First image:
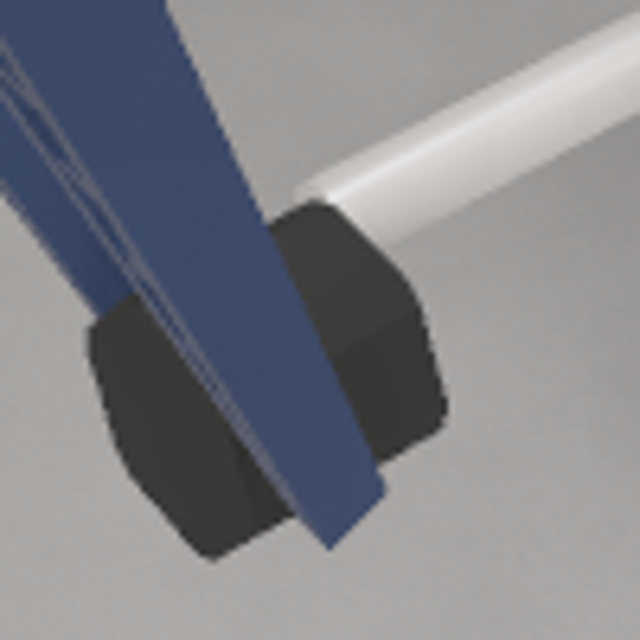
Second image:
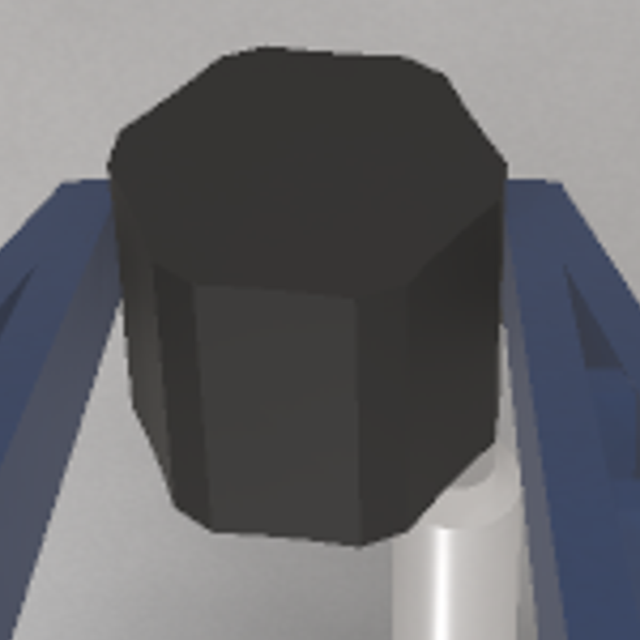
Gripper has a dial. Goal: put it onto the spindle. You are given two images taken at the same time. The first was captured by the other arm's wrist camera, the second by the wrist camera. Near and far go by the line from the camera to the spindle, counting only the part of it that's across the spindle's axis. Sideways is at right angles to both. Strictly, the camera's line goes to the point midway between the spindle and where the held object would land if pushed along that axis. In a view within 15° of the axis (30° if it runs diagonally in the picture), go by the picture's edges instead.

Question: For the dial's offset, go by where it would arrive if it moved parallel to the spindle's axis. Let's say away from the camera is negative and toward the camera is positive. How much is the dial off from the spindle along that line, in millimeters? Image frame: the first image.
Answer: +3.3 mm
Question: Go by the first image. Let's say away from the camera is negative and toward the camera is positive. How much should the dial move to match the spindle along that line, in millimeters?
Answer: -3.3 mm
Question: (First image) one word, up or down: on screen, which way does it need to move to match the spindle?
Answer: up
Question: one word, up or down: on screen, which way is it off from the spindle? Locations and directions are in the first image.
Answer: down
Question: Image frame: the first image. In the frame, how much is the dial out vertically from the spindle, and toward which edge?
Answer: 8.3 mm, toward the bottom edge
